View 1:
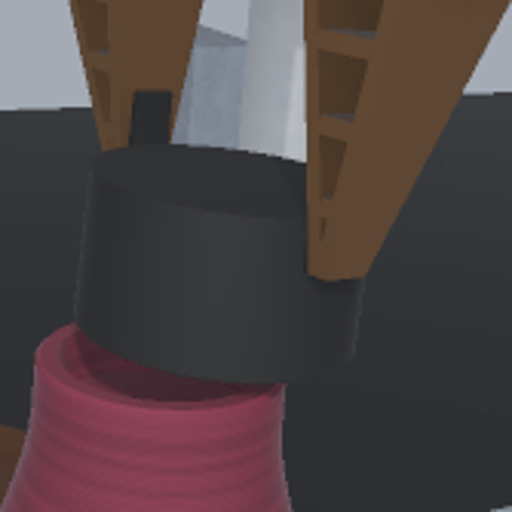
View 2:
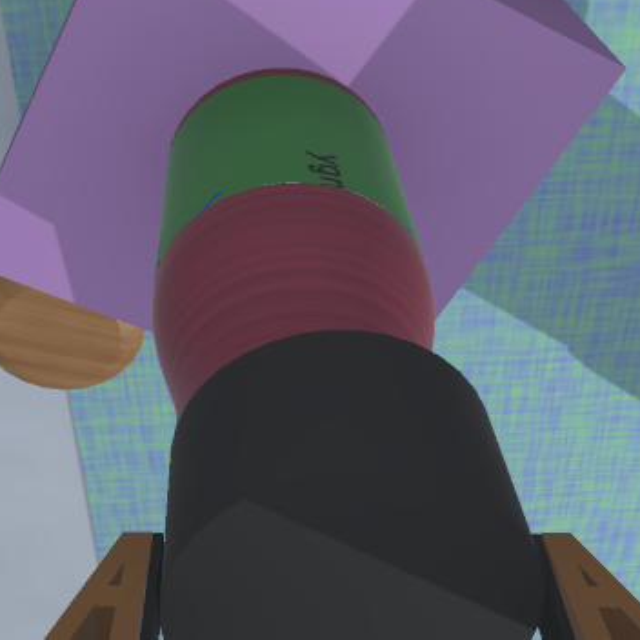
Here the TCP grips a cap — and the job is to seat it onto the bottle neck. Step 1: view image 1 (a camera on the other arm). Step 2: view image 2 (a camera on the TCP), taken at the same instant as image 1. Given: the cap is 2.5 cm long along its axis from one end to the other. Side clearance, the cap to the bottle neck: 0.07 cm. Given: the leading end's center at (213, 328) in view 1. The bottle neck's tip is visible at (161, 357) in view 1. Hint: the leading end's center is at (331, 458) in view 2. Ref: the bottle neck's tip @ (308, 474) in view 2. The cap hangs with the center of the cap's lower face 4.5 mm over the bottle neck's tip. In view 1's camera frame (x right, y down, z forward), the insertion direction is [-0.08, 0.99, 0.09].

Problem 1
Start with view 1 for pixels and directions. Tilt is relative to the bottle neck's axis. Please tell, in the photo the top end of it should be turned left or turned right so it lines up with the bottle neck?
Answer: left

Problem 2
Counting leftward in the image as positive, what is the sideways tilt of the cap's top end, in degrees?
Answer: -2°

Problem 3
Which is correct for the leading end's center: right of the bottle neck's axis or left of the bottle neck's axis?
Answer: Right

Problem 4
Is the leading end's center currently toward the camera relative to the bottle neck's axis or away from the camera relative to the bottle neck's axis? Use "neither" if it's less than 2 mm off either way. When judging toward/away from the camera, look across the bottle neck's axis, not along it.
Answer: Away

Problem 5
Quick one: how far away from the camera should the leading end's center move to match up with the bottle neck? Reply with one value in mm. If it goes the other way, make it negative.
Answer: -2.9

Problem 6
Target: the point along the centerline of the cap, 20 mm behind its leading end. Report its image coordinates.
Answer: (228, 207)

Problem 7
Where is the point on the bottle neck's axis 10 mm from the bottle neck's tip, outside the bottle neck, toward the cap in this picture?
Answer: (166, 297)

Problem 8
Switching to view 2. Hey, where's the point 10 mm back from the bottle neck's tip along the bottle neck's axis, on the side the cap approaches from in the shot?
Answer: (313, 530)

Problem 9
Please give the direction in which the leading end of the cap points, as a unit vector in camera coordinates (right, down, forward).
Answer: [-0.04, -0.44, 0.90]

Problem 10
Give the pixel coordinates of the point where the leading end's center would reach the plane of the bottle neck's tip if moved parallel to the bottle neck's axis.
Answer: (328, 435)

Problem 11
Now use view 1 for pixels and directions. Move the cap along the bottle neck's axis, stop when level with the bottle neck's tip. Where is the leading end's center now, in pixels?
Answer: (211, 355)
